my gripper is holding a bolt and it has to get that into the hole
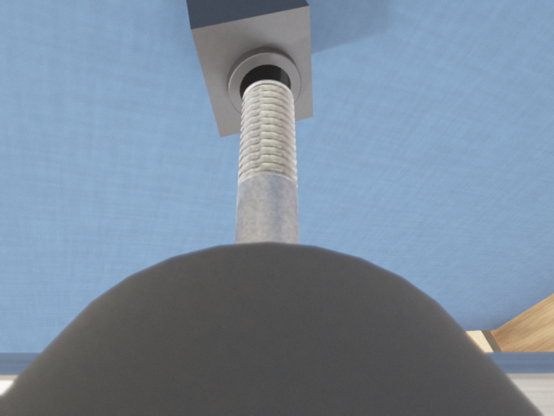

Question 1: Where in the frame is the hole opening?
[265, 89]

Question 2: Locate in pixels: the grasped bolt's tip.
[268, 98]

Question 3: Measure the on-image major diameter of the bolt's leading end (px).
47

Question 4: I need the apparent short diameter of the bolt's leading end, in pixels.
36

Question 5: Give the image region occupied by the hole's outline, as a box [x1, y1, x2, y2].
[239, 64, 290, 111]

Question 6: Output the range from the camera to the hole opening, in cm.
16.2 cm

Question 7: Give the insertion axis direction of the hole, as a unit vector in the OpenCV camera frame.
[-0.21, -0.73, 0.64]

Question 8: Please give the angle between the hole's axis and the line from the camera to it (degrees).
33

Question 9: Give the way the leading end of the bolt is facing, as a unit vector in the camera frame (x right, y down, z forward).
[-0.01, -0.85, 0.52]

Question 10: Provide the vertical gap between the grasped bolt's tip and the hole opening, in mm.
12.2

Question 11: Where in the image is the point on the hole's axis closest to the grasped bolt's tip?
[271, 106]

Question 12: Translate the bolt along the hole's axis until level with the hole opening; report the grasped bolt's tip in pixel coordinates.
[262, 82]

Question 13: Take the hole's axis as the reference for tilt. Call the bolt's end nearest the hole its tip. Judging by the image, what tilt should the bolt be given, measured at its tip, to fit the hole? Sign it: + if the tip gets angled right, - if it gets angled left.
-14°

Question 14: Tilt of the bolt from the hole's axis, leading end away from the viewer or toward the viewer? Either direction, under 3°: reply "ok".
Toward

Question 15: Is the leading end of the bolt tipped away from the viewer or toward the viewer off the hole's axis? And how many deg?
6° toward

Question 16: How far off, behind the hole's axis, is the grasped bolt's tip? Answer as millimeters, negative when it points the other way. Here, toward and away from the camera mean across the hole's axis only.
-3.5
